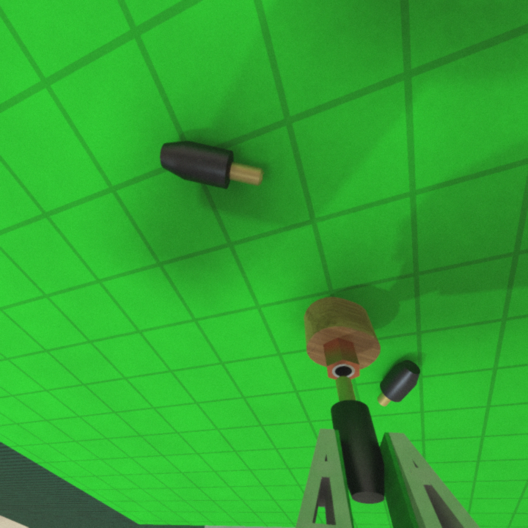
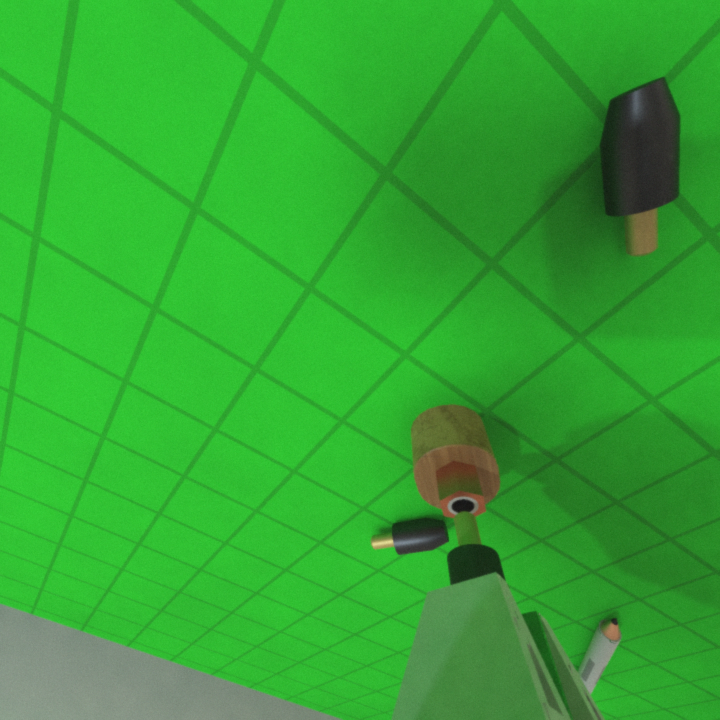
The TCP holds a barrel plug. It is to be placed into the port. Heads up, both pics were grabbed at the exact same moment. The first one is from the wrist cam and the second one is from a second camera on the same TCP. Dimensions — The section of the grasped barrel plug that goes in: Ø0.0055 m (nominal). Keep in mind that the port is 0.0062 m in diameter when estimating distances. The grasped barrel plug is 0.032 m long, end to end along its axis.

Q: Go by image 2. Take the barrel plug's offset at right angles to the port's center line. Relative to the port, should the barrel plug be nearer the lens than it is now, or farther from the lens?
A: Farther
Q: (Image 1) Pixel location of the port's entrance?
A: (343, 371)
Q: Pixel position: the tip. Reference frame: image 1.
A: (342, 379)
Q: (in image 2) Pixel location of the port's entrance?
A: (462, 506)
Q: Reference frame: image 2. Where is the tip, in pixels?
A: (464, 515)
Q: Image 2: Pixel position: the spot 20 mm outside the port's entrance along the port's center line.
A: (479, 586)
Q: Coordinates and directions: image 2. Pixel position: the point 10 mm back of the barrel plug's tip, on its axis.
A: (471, 554)
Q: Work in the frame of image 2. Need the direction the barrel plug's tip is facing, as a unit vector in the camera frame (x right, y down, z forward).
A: [0.09, -0.51, 0.86]
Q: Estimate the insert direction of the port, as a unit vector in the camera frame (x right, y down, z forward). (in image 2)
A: [0.09, -0.51, 0.86]
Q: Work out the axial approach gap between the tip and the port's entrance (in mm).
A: 3 mm
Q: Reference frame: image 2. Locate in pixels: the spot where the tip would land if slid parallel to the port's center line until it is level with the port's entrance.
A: (461, 504)
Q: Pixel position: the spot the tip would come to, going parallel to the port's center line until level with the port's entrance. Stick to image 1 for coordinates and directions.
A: (341, 370)
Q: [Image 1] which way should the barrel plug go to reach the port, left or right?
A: right
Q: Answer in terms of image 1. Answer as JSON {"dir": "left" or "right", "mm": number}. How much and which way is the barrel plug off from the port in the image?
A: {"dir": "left", "mm": 1}
